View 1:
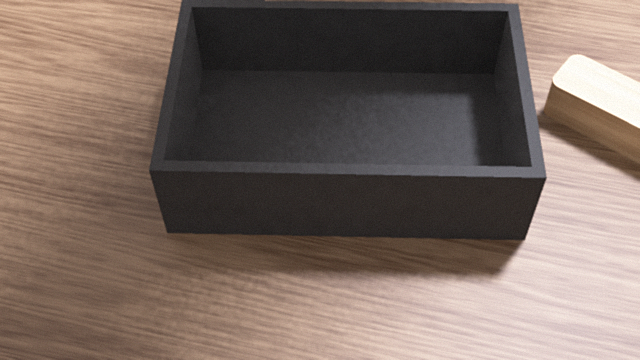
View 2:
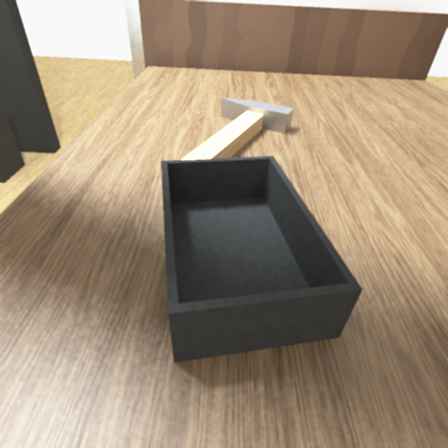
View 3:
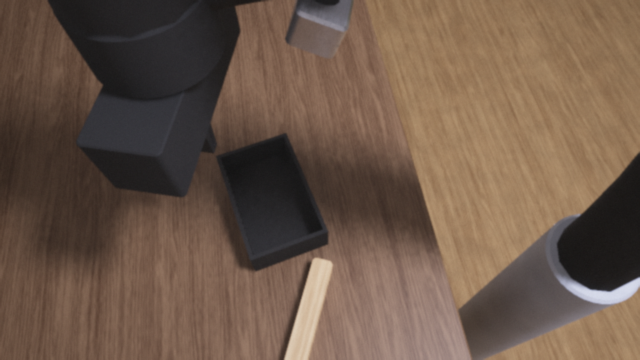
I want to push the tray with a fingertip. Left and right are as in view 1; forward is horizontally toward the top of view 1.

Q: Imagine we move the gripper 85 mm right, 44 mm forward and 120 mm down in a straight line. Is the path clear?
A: Yes
